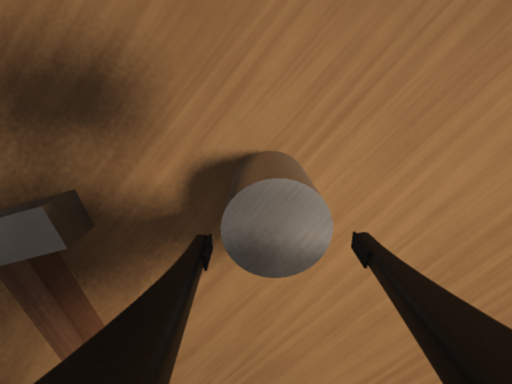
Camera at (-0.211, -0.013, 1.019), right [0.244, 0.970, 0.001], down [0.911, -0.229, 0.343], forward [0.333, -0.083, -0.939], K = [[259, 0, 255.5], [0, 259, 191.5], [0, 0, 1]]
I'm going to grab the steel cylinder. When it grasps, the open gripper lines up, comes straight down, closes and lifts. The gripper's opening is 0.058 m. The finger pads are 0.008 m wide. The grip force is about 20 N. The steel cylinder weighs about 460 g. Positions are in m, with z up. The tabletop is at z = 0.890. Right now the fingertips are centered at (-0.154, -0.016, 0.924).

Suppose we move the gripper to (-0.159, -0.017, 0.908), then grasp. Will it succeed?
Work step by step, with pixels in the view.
Open fingertips: (212, 216) and (336, 214)
Their height above the table: 0.018 m
Way in: clear.
The fingers overlap it by 0.029 m from their tips.
Width at the pads: 0.038 m
Once gripped, the pads press on it about 10° from head-on.
Weight: about 460 g
Center of mass: (272, 205), 0.007 m horizontally from the middle of where it's gripped
The pads can hold that.
Answer: Yes
